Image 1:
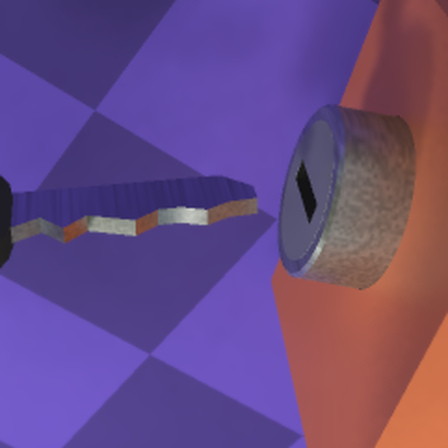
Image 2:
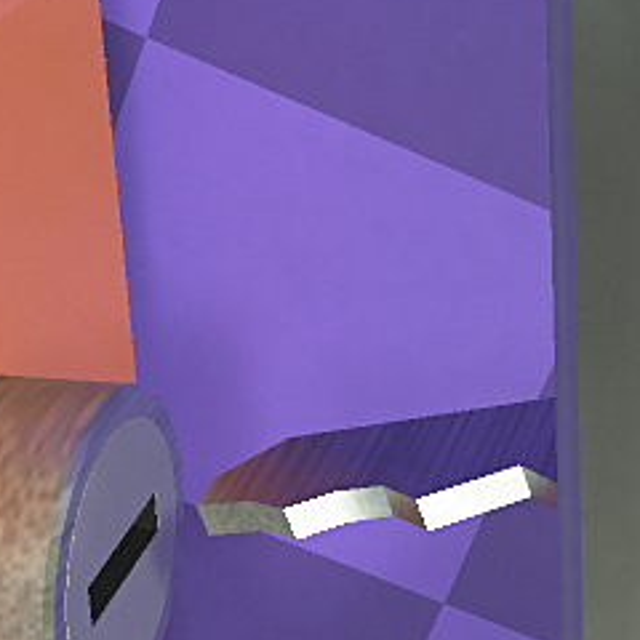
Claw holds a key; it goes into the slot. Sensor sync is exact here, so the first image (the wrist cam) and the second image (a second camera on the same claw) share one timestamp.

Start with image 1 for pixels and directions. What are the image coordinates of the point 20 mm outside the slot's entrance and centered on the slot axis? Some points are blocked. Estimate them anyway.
(115, 155)

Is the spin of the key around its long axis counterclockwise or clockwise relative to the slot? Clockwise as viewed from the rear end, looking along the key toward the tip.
counterclockwise

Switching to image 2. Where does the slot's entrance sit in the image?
(124, 557)

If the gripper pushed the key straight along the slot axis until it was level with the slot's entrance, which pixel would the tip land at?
(127, 501)

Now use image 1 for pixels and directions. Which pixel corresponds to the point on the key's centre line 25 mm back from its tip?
(20, 219)

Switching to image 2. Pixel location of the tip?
(212, 506)

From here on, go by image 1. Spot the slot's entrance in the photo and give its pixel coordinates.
(306, 190)

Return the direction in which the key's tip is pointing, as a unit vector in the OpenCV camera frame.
[0.99, -0.08, -0.07]

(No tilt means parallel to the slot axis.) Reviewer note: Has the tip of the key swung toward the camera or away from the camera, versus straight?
The tip has swung 4.4° toward the camera.

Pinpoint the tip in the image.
(255, 199)

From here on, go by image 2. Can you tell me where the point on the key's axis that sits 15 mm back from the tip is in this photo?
(483, 465)

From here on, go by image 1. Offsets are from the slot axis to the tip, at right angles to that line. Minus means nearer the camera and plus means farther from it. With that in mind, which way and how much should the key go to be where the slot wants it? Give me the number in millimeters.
-2.3 mm

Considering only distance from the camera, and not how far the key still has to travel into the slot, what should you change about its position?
Move it closer to the camera

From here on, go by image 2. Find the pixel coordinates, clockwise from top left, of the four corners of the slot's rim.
(154, 491), (158, 529), (91, 628), (86, 588)

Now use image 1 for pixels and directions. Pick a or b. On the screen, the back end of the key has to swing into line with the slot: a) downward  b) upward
b

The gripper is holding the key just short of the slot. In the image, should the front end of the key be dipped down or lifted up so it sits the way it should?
down

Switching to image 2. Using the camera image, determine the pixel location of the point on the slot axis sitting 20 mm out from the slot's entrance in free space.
(508, 580)

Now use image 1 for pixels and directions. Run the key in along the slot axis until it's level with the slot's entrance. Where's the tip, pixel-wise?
(296, 207)
